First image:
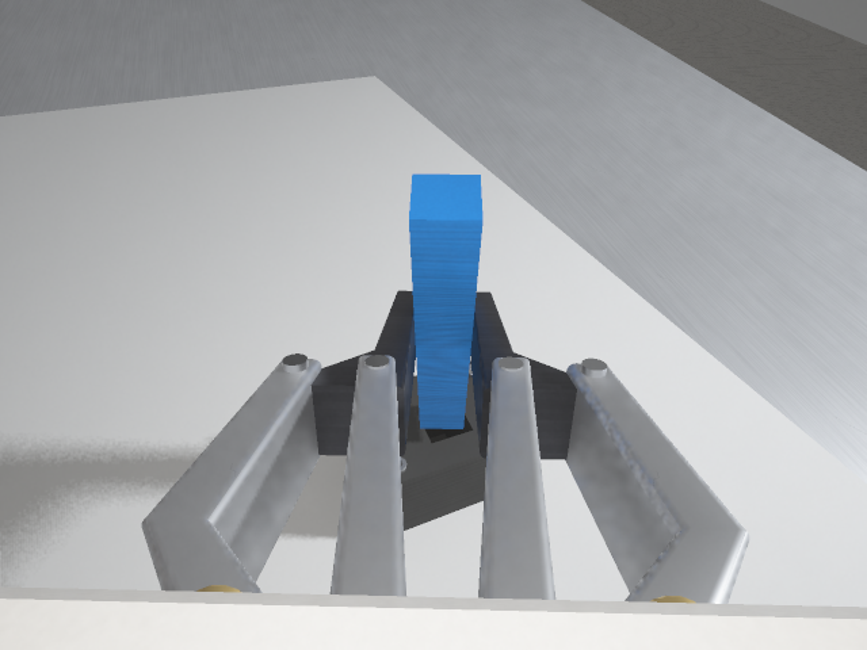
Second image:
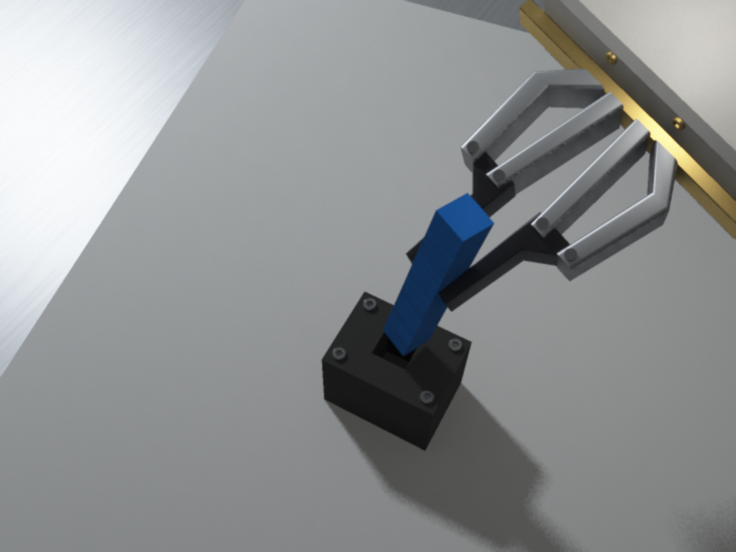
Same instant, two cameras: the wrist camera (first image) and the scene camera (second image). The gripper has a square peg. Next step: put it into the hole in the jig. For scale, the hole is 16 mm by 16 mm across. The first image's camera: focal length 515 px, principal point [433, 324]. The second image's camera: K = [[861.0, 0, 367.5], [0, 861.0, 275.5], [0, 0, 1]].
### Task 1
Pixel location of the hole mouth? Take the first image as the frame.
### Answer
[443, 418]

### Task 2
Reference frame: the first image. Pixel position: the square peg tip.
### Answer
[441, 409]

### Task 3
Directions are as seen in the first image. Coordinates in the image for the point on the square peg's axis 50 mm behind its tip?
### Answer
[443, 317]

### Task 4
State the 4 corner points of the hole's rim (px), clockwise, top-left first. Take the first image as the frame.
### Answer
[413, 406], [454, 394], [473, 430], [431, 443]

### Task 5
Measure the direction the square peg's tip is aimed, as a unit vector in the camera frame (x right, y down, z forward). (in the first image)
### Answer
[0.00, 0.61, 0.79]

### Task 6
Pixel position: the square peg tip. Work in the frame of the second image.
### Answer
[406, 335]

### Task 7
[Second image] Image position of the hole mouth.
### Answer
[396, 346]

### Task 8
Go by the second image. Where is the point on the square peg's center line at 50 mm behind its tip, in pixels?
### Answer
[436, 275]

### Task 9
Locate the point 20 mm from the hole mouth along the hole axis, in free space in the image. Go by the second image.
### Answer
[399, 324]

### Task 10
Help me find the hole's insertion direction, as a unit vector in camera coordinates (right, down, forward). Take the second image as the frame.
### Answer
[-0.02, 0.53, 0.85]

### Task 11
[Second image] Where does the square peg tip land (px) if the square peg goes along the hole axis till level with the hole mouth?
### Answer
[404, 345]

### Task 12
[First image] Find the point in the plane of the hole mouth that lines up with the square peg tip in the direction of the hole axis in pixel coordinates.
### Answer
[438, 425]

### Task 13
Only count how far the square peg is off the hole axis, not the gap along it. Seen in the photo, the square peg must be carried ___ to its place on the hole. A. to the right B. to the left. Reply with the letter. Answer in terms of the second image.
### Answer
B

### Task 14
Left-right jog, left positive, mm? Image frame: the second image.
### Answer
3.4 mm

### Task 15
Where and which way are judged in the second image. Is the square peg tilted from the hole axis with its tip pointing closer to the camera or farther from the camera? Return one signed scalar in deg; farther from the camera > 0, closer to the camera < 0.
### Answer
0

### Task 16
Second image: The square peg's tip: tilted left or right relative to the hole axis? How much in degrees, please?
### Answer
left, 10 deg

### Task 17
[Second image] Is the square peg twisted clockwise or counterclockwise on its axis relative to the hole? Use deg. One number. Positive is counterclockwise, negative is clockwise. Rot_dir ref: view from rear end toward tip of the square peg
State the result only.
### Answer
-24

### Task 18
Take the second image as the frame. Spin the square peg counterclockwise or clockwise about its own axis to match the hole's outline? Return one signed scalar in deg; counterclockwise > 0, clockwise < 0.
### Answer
24

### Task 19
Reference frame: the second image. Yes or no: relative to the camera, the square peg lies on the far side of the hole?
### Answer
Yes
